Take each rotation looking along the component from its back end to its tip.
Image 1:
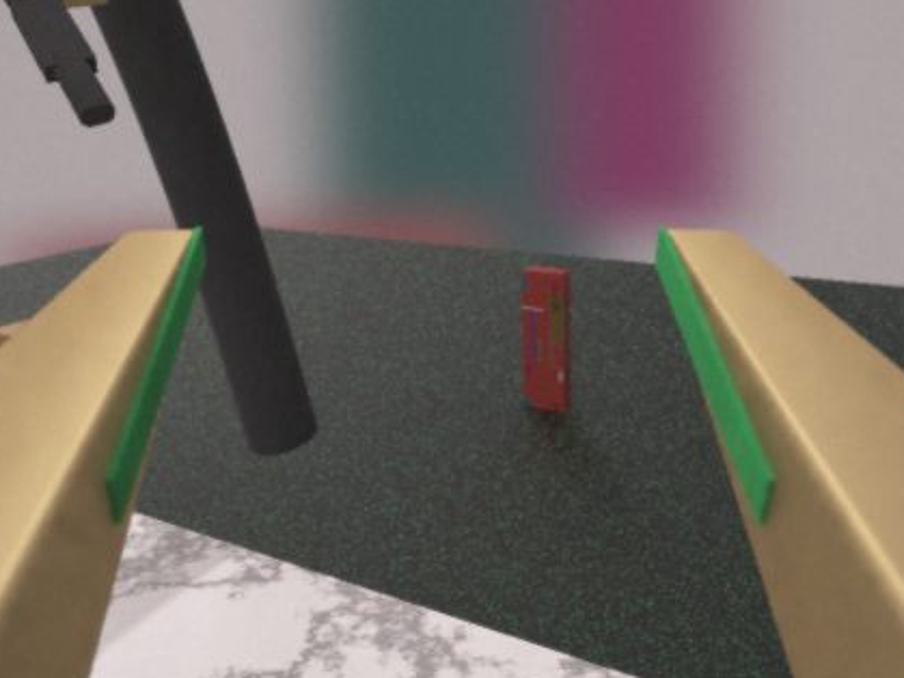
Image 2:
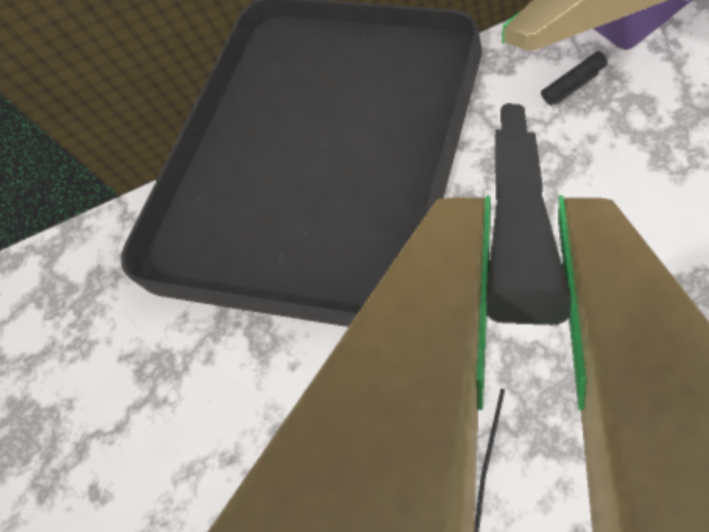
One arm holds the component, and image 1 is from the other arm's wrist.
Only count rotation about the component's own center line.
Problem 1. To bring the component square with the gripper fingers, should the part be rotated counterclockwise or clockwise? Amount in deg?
Counterclockwise, 5 degrees
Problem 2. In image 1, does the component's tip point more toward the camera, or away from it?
Toward
